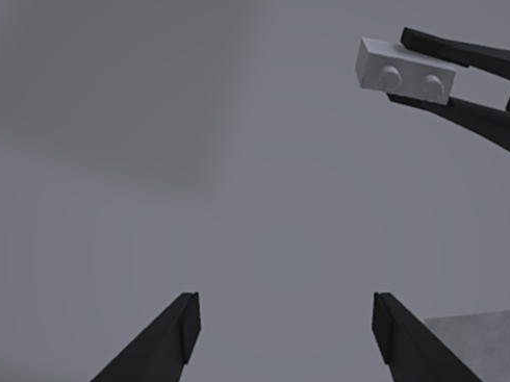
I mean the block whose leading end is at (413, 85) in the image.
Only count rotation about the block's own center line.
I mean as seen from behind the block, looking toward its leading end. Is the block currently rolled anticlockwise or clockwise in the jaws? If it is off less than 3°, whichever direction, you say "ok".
Clockwise

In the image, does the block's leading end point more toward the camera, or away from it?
Toward

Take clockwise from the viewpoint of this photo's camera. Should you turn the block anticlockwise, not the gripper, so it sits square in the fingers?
No
